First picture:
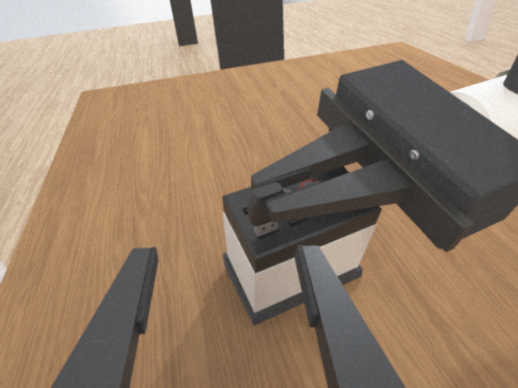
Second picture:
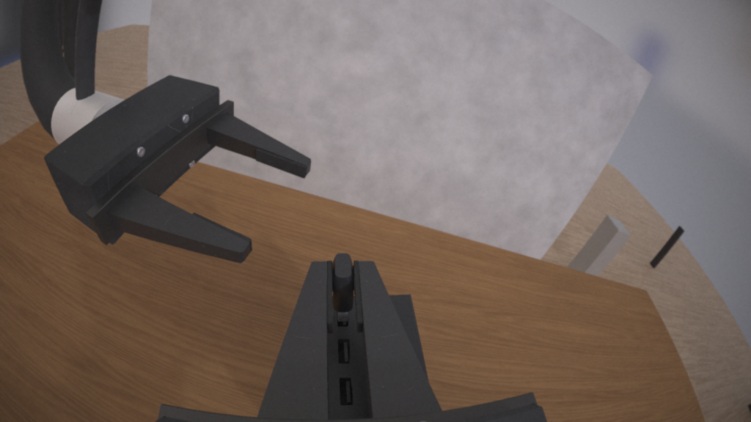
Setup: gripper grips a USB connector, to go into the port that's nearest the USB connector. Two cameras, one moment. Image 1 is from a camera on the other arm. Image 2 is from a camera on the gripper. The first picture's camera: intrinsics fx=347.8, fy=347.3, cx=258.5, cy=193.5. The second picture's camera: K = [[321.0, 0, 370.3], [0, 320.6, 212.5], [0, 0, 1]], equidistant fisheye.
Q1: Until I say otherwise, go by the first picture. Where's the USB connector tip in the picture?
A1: (265, 229)

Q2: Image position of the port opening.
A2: (267, 231)

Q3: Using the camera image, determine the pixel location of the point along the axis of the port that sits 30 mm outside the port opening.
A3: (269, 195)

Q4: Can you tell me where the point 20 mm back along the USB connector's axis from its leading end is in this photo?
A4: (267, 206)

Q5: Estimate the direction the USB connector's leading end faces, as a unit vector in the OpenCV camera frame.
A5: [-0.01, 0.66, 0.75]

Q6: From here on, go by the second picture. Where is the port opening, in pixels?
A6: (342, 315)

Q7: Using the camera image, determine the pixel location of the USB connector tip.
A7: (342, 310)

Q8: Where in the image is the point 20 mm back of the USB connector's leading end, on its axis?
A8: (342, 284)

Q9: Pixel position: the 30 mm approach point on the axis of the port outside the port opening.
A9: (343, 274)

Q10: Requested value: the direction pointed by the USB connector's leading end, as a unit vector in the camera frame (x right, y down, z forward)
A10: [-0.07, 0.78, 0.62]

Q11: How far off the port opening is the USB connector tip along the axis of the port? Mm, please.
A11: 2 mm

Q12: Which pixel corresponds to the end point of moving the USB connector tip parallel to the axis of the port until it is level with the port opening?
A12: (342, 313)

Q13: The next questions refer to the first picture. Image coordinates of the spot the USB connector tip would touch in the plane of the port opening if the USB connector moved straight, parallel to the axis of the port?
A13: (265, 232)

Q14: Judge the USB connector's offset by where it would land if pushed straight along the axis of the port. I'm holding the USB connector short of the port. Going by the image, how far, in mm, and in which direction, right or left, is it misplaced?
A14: 1 mm, left

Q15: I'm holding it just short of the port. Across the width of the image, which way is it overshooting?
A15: To the left.

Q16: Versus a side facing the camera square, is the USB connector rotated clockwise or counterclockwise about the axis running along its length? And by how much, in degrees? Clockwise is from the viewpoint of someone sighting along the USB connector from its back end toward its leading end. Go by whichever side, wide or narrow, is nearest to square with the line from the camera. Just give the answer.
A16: 28° counterclockwise
